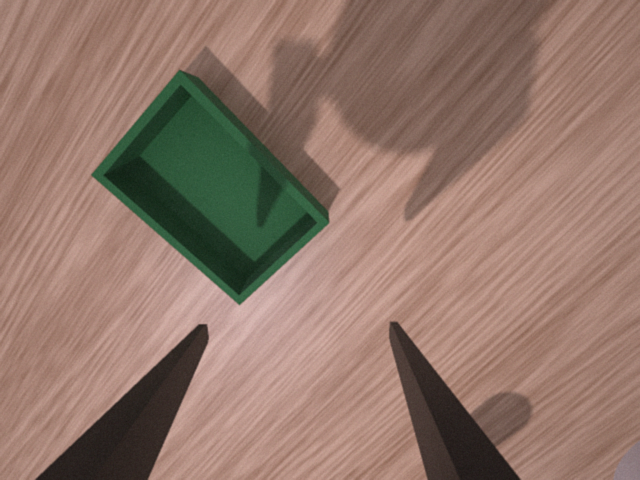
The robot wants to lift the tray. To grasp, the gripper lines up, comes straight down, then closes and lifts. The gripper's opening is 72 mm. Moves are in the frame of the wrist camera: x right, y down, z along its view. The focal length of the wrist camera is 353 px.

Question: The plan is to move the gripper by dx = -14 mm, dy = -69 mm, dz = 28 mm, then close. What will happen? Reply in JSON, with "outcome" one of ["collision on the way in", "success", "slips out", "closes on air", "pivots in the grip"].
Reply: {"outcome": "success"}

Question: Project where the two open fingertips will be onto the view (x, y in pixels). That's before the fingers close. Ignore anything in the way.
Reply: (197, 171) and (348, 168)

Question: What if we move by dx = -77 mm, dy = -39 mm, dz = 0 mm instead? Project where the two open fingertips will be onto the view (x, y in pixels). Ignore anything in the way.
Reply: (15, 232) and (196, 230)

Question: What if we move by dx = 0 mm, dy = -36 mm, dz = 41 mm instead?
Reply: (233, 239) and (373, 238)
